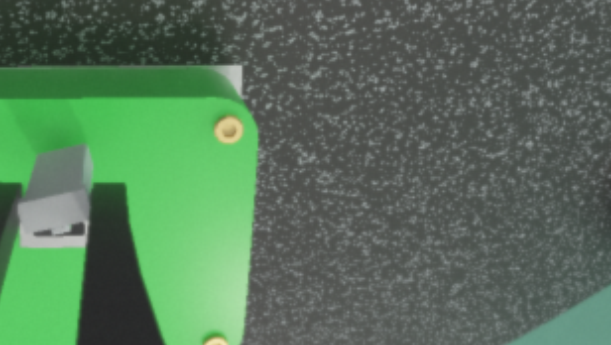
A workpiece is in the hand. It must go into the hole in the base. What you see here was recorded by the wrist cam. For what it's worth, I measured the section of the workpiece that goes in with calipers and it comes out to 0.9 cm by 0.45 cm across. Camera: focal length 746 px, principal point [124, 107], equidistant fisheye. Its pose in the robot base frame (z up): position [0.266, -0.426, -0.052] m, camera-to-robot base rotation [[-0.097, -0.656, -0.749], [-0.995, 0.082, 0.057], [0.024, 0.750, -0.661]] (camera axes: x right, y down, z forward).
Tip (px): [65, 160]
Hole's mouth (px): [58, 224]
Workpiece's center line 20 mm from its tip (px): [54, 210]
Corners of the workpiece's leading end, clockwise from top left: [36, 153], [87, 142], [93, 166], [43, 177]
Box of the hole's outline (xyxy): [31, 211, 85, 236]
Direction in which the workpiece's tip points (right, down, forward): [0.00, -0.30, 0.95]
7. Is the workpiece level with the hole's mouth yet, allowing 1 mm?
Yes
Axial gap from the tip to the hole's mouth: 0 mm
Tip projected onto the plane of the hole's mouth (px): [65, 159]
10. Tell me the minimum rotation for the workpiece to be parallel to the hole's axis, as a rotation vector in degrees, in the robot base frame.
[1, 0, -1]
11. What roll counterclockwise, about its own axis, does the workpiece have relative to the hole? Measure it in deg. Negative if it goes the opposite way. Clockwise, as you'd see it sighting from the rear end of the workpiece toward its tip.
14
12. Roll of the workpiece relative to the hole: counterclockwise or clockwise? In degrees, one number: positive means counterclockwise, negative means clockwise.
14
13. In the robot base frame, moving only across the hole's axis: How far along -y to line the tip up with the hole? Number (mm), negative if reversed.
-3
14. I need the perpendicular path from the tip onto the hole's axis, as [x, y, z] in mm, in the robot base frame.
[-10.4, 2.7, 6.4]
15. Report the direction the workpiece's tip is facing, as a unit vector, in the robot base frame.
[-0.52, 0.03, -0.86]
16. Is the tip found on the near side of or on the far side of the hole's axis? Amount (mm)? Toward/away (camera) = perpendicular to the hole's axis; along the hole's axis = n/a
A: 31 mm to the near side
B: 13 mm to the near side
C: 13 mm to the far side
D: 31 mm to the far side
B
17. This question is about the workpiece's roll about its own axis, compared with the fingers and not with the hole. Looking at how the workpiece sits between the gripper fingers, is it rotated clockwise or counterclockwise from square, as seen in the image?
Counterclockwise
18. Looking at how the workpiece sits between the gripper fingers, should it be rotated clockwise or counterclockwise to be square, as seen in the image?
Clockwise
